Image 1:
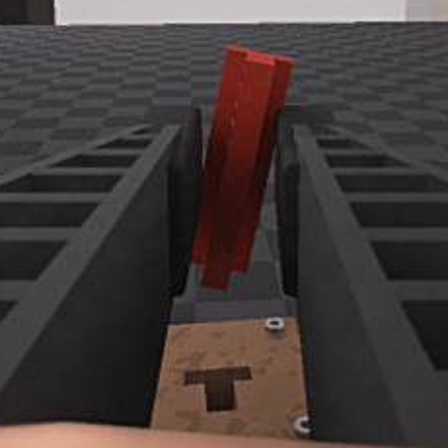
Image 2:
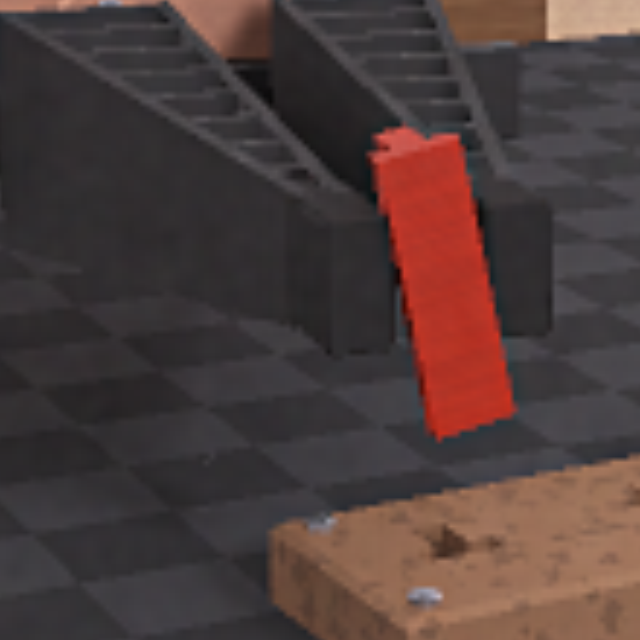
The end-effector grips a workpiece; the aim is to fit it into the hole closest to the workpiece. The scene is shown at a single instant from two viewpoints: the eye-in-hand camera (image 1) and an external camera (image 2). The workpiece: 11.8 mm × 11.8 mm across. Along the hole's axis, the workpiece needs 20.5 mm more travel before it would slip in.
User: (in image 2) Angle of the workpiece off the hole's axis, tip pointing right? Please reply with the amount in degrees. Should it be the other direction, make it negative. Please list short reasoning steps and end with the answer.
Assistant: Tip at (461, 413)
30 mm back along its center line: (419, 213)
If it were straight, that would be at (461, 205)
The difference has a component of 41.5 px left
At about 7.38 px/mm, that's 41.5 / 7.38 = 5.6 mm
Its rear end leans asin(5.6 / 30) = 11° that way, so its tip points right
=> +11
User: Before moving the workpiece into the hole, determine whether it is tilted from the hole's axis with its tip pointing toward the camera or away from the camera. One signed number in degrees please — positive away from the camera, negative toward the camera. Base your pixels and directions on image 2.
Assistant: +4
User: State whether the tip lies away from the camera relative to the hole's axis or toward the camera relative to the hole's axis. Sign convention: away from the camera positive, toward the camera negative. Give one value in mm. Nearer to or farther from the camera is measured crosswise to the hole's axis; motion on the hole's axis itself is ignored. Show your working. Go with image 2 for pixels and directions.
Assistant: Image 2: tip at (461, 413), hole at (445, 540)
Image 1: tip at (215, 273), hole at (219, 388)
Let g be the gap along the axis, d the offset away from image 2's camera, and s the offset to the right in image 2
s ≈ 2.3 mm
In image 2 it looks 17.7 mm out along the axis: 0.93 g + 0.36 d = 17.7
In image 1 it looks 19.4 mm out along the axis: 0.82 g - 0.52 d + 0.23 s = 19.4
Solving: g = 20.5 mm, d = -3.9 mm
=> -3.9
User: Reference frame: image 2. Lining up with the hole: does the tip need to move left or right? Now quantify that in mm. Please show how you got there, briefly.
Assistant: Tip at (461, 413), hole at (445, 540)
Gap along the axis ≈ 20.5 mm
Pushed straight in, it lands at (461, 550)
Its miss has a component of 16.3 px right
Scale that way ≈ 7.05 px/mm
Offset = 16.3 / 7.05 = 2.3 mm
=> left, 2.3 mm
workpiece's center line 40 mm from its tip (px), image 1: (259, 60)
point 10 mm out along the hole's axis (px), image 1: (219, 339)
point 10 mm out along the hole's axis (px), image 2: (445, 474)
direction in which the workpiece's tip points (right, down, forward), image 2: [0.16, 0.91, 0.38]
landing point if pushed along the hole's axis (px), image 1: (216, 374)
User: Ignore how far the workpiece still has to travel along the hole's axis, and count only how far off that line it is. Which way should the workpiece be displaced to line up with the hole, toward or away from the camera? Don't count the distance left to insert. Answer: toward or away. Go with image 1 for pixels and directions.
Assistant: toward
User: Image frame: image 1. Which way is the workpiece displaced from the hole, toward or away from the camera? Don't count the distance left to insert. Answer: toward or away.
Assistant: away
